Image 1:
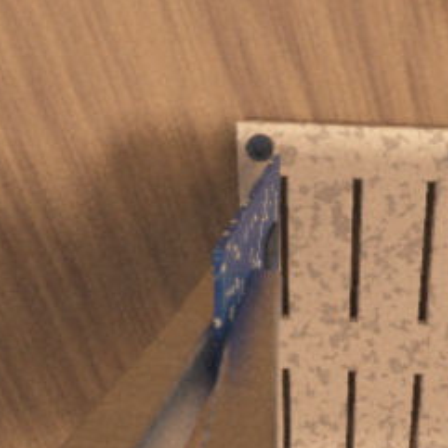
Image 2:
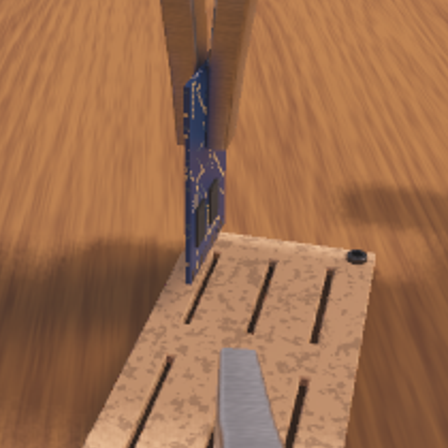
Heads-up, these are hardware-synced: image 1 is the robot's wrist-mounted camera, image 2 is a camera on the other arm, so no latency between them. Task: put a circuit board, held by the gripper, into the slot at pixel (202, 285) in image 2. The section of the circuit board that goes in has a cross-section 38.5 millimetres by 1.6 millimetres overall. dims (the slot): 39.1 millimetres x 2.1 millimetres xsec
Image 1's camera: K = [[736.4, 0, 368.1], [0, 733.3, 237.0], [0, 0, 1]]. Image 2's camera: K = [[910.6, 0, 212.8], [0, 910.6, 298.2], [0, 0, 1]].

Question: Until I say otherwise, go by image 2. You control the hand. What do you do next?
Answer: Shift the circuit board 1.0 mm left and 7.6 mm to the near side. Then slide it straight in.
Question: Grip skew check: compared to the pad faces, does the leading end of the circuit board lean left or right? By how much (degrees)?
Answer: 1° right
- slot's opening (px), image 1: x=283, y=251
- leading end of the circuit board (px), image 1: x=276, y=233
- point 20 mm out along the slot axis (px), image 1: x=272, y=287
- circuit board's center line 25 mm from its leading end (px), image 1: x=256, y=277
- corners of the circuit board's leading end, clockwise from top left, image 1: x=274, y=154, x=281, y=154, x=278, y=306, x=272, y=305
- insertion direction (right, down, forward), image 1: [0.02, -0.39, 0.92]
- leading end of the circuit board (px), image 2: x=206, y=252
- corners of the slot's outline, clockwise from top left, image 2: x=213, y=251, x=220, y=252, x=189, y=323, x=181, y=322
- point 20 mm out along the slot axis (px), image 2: x=203, y=225
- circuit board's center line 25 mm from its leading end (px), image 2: x=206, y=174
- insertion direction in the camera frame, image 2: [-0.03, 0.83, 0.56]
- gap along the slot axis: 6.6 mm
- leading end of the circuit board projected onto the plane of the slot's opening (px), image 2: x=205, y=271
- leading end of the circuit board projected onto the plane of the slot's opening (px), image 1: x=280, y=222
